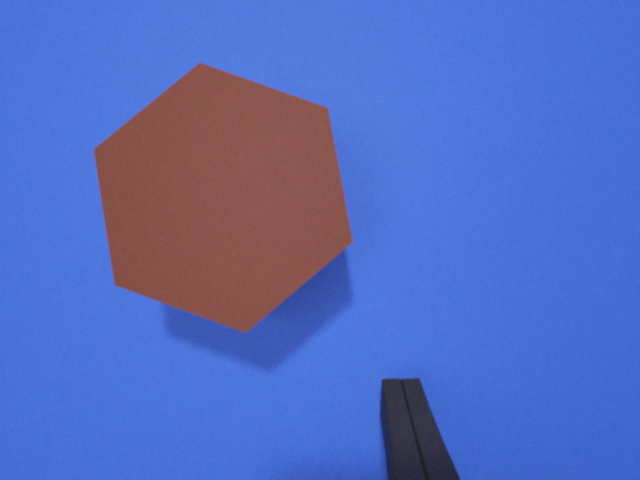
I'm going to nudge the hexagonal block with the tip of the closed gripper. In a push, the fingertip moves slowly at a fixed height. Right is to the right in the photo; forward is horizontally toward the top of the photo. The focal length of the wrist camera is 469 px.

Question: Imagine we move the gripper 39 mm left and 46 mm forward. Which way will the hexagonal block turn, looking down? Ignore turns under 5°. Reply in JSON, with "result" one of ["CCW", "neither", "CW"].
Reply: {"result": "neither"}

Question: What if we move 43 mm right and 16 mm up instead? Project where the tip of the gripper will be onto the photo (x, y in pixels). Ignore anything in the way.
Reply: (583, 413)

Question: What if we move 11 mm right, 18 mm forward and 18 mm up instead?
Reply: (455, 341)

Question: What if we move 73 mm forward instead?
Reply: (396, 142)

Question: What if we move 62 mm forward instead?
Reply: (396, 179)

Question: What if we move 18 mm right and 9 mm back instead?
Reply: (463, 428)
